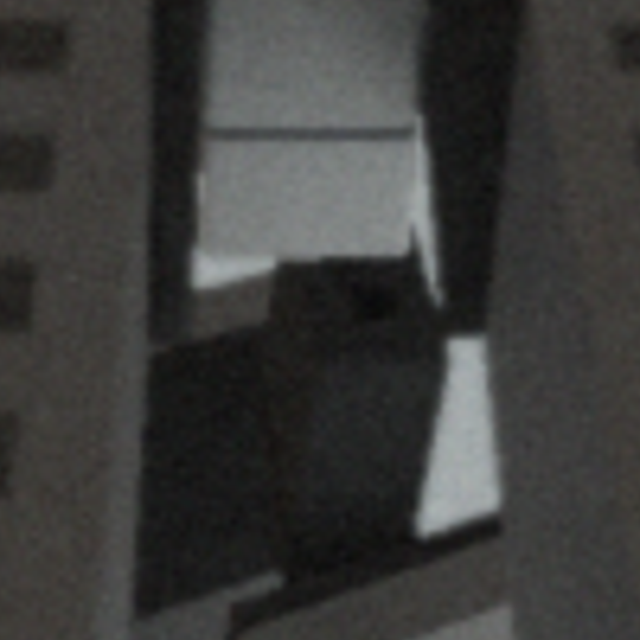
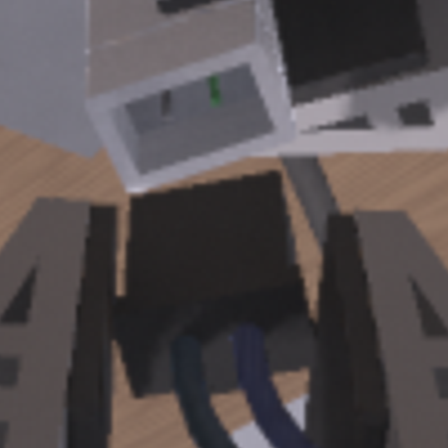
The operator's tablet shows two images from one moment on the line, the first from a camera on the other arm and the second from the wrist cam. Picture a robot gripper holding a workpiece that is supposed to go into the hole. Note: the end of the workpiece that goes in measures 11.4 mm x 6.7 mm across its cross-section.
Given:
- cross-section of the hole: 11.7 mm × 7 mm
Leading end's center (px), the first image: [366, 270]
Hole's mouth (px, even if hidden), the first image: [302, 148]
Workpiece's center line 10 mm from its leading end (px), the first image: [340, 412]
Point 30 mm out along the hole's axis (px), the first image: [280, 581]
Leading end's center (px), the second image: [213, 217]
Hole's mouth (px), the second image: [192, 120]
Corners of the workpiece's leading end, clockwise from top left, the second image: [130, 193], [280, 166], [295, 239], [149, 265]
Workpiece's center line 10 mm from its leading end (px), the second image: [215, 298]
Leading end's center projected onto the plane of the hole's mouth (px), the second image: [207, 155]
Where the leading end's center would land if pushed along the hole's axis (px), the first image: [374, 147]
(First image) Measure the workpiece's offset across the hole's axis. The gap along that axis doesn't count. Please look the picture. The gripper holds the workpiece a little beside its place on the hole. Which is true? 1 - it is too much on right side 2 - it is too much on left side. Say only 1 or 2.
1
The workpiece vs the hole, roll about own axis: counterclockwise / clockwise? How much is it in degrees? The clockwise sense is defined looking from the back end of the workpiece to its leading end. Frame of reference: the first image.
Clockwise, 8.2 deg
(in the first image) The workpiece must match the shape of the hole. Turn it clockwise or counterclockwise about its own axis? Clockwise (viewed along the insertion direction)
Counterclockwise
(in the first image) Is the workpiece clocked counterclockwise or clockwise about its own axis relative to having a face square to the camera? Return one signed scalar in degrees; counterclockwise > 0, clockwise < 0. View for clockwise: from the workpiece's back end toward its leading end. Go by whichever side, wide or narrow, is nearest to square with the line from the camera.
-18.7
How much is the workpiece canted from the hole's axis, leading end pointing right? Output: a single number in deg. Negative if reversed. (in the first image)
5.0
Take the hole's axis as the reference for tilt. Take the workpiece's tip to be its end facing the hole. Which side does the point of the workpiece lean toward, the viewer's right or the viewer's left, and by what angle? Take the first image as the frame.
The viewer's right, 5.0°
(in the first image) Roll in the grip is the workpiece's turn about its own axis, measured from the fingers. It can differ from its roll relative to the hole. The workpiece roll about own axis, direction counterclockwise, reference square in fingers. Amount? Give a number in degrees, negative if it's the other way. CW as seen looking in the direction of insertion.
14.7
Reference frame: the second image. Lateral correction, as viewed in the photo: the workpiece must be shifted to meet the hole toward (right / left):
Left
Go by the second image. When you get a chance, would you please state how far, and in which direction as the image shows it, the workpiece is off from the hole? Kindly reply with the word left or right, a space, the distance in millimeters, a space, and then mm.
right 0.9 mm
